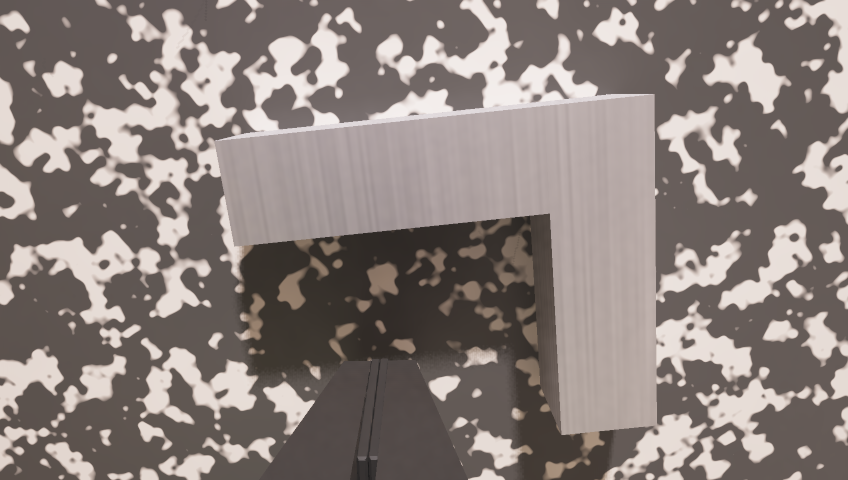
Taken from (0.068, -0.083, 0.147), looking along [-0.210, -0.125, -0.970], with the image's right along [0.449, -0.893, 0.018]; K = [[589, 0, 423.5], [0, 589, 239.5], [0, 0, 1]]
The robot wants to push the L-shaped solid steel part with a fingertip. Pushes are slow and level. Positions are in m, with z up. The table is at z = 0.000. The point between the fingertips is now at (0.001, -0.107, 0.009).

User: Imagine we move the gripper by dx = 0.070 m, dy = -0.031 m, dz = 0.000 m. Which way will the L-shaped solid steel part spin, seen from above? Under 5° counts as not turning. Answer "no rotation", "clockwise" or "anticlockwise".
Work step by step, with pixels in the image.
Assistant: The push goes from (380, 377) to (625, 186).
In the image, it goes mostly right.
The center of mass is at (496, 219).
The push's line passes below the center of mass.
Pushing right, below the center of mass, turns it counterclockwise.
Answer: anticlockwise

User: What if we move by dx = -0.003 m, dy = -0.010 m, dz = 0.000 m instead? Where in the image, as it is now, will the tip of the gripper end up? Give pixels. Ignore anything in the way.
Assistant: (410, 402)

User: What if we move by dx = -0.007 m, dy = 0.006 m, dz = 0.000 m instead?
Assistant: (348, 391)
